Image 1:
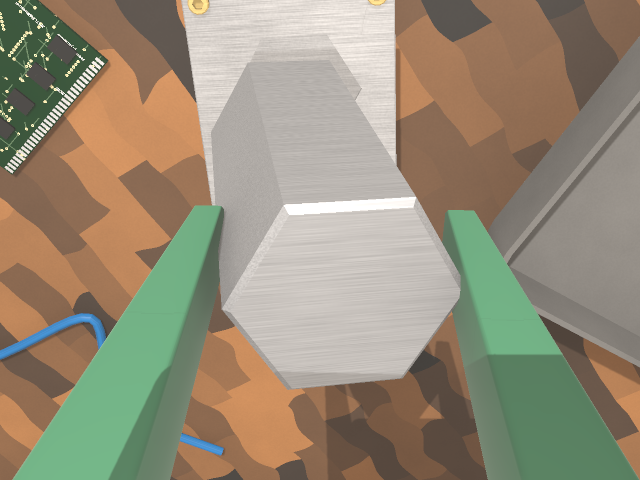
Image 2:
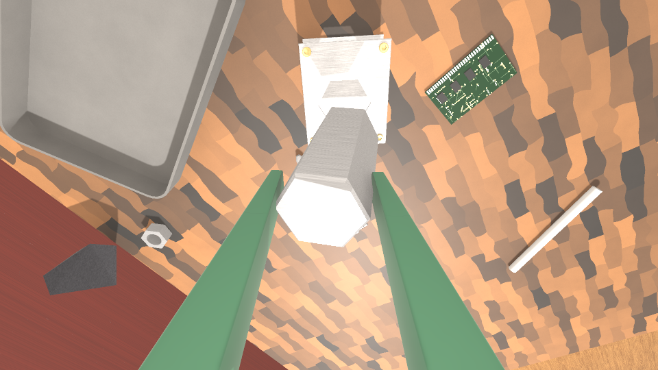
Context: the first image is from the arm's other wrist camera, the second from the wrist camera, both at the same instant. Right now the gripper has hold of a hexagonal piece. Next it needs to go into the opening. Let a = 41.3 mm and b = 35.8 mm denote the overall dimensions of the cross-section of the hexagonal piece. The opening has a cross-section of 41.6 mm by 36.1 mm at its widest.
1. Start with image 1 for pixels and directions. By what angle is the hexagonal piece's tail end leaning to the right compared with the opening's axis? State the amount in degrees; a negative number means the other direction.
10
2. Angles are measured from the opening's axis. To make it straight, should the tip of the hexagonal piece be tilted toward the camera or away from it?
The tip should be tilted 3° toward the camera.
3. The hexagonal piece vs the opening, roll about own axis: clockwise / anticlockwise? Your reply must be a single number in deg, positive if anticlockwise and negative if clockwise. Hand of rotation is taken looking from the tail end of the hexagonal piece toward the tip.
-4
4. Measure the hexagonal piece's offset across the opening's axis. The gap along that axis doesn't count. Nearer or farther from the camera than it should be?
nearer
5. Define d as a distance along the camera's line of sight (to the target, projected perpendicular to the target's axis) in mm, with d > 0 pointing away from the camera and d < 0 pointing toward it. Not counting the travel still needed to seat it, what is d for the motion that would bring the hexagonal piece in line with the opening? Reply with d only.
6
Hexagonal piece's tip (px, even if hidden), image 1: (289, 127)
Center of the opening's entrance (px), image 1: (298, 91)
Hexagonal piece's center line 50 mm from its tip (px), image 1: (317, 208)
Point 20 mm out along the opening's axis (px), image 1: (294, 112)
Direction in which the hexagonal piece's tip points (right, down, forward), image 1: [-0.16, -0.47, 0.87]
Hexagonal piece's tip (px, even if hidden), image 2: (346, 134)
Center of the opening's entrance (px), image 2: (344, 104)
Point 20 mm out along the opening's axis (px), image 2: (345, 111)
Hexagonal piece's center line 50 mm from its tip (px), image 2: (334, 171)
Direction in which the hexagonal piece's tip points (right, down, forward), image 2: [0.19, -0.53, 0.83]
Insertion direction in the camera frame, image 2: [0.01, -0.52, 0.85]
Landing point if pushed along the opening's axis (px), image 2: (343, 111)
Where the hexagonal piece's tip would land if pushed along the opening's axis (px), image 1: (298, 73)
